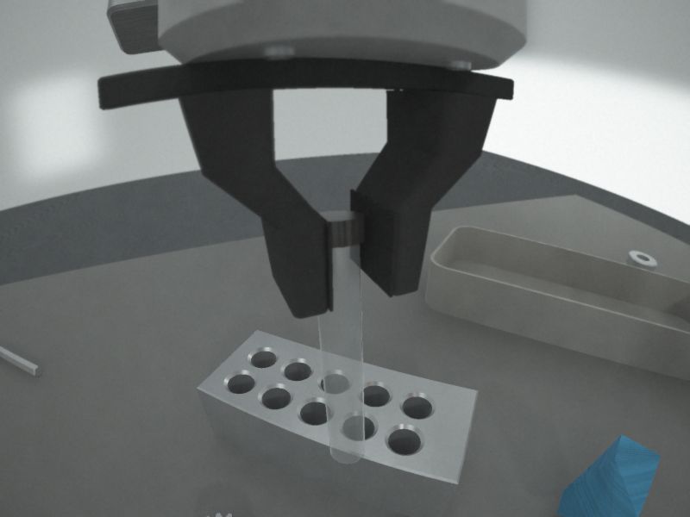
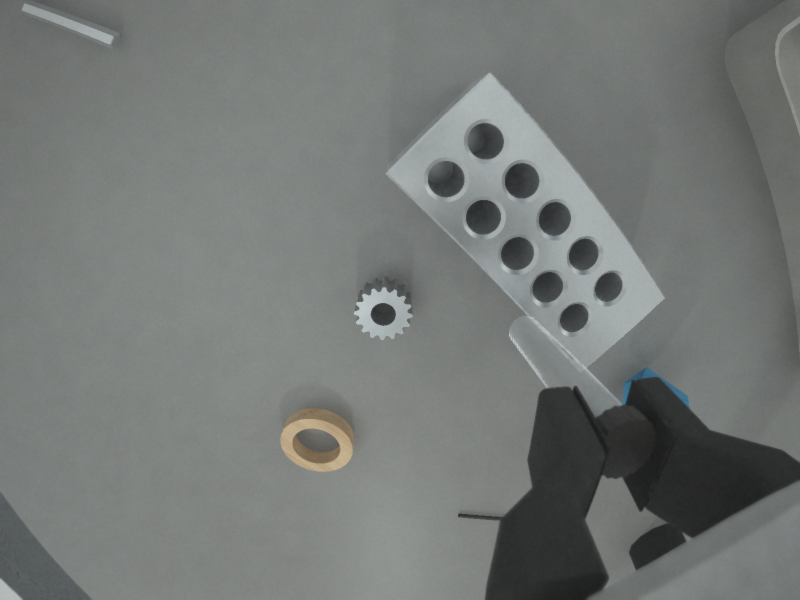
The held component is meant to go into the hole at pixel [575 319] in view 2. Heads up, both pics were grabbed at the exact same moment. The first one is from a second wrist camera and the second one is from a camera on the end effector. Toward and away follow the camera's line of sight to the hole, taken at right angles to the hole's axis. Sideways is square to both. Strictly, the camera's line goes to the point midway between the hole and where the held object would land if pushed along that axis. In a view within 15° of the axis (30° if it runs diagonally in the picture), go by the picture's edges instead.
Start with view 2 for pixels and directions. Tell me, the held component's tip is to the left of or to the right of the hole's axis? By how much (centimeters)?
Left, 1.8 cm
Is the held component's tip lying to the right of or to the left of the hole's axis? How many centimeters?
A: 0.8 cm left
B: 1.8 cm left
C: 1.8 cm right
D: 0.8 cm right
B
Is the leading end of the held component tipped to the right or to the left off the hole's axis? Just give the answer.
Left
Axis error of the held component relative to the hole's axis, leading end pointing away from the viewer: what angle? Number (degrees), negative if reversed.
7
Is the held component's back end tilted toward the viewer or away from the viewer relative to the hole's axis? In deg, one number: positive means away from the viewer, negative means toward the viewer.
-7
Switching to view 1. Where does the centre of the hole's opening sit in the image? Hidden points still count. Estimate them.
(404, 439)
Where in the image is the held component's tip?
(347, 452)
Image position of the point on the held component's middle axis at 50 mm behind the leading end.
(340, 321)
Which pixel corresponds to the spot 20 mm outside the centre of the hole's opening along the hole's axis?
(411, 404)
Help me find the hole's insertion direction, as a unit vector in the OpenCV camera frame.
[0.00, 0.90, 0.44]
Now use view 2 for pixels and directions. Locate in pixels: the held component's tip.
(523, 330)
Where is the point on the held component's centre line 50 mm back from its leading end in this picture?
(576, 390)
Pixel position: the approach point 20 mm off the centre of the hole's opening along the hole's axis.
(595, 345)
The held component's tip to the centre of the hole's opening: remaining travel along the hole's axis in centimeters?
0.6 cm
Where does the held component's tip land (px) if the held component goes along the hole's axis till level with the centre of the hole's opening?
(519, 322)
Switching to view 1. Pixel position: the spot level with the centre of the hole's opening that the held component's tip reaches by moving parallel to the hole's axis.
(347, 461)
